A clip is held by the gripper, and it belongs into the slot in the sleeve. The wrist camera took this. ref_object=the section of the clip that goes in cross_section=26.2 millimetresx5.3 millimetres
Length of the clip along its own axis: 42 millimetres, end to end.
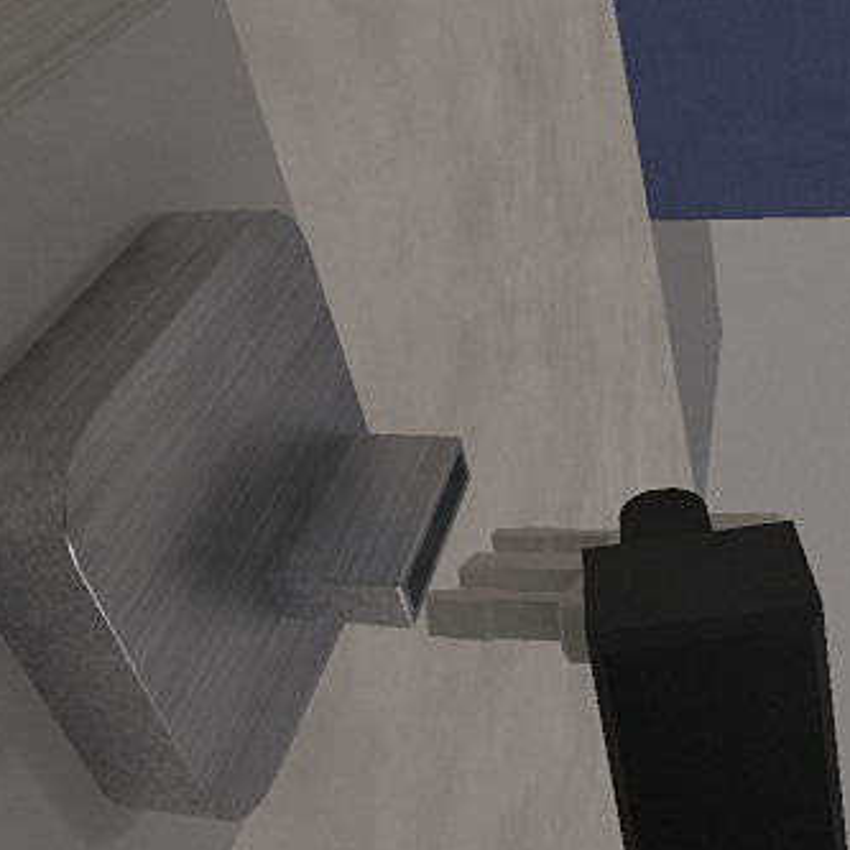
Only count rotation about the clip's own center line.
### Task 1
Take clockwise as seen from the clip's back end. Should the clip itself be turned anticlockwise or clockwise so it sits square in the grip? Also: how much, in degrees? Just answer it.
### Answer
anticlockwise, 13.7°

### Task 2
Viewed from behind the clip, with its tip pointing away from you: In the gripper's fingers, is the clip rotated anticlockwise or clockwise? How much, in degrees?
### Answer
clockwise, 13.7°

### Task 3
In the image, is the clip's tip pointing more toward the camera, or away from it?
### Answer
away
